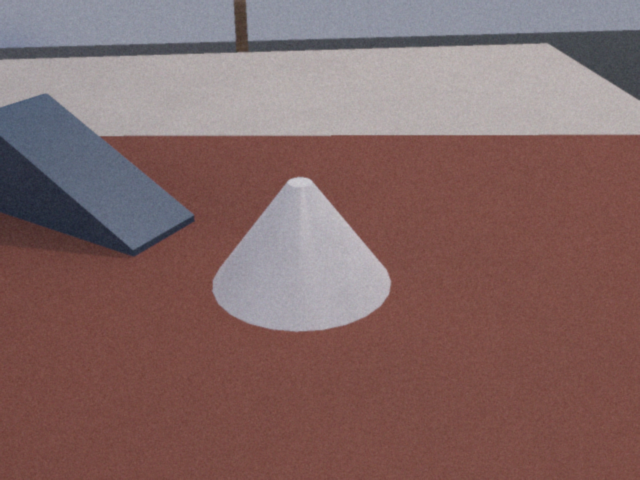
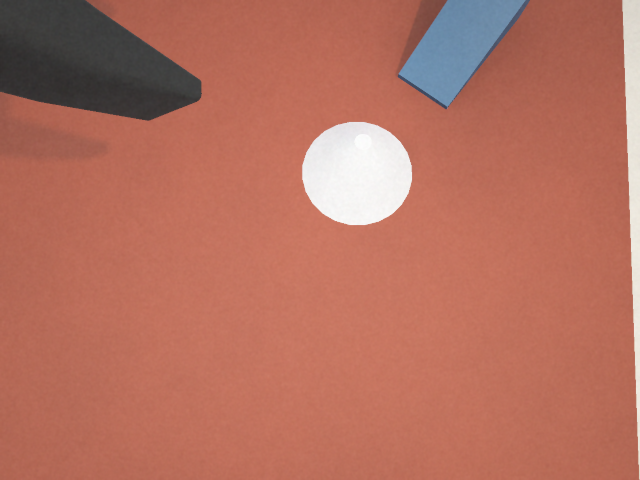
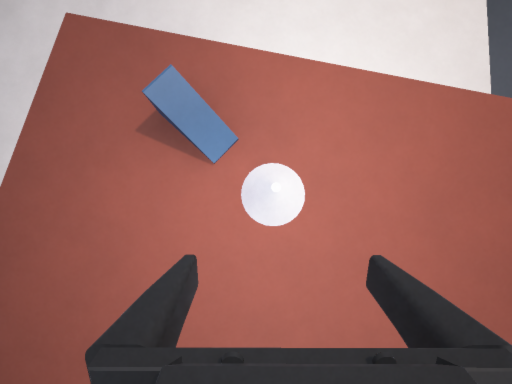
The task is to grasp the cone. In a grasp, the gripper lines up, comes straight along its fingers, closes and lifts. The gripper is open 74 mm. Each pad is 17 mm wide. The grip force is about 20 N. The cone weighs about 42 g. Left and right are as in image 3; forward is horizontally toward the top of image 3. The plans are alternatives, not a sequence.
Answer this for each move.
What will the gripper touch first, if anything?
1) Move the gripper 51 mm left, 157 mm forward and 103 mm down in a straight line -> The plastic wedge
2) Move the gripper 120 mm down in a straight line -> Nothing
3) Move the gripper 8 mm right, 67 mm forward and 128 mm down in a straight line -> Nothing
